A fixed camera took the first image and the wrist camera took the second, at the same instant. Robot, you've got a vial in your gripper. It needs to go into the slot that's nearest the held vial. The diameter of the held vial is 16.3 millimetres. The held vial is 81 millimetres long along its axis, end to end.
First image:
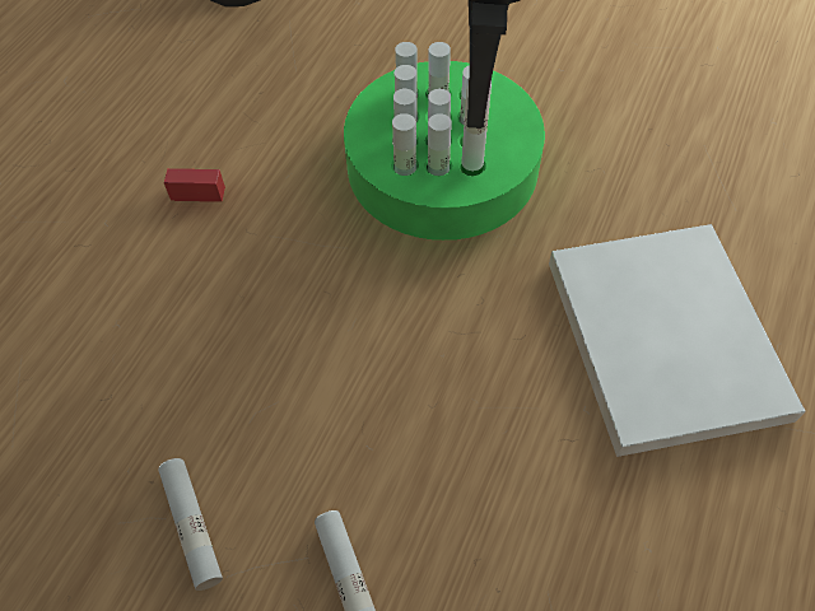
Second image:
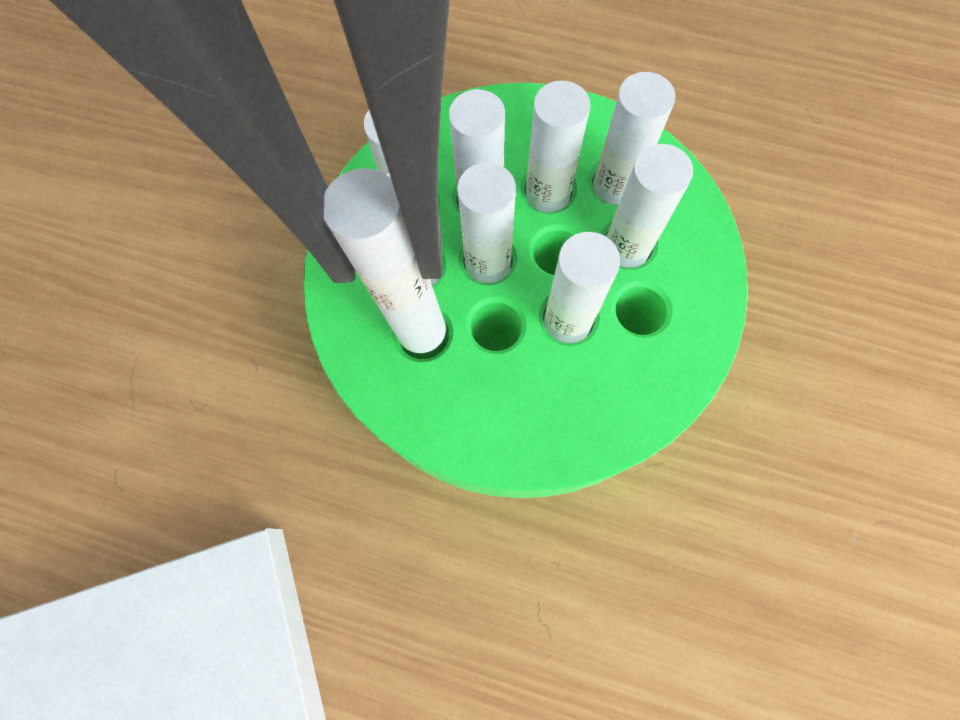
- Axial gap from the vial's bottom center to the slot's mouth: 2.8 mm
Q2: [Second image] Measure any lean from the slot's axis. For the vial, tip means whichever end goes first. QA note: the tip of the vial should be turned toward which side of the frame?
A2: Left
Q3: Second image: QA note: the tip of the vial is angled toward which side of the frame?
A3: Right
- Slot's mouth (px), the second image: (422, 333)
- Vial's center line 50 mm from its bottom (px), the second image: (391, 267)
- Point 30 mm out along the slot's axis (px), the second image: (411, 299)
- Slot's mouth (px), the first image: (472, 165)
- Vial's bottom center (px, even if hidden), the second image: (421, 330)
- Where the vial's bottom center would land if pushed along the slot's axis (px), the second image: (422, 333)
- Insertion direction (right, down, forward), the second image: [0.02, 0.28, 0.96]
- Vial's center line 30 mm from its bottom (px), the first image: (474, 135)
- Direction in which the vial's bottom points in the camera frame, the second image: [0.06, 0.28, 0.96]
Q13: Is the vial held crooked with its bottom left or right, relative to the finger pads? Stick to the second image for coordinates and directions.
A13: Right
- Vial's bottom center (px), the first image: (472, 163)
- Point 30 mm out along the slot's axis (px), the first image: (474, 137)
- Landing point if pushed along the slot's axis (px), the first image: (472, 165)
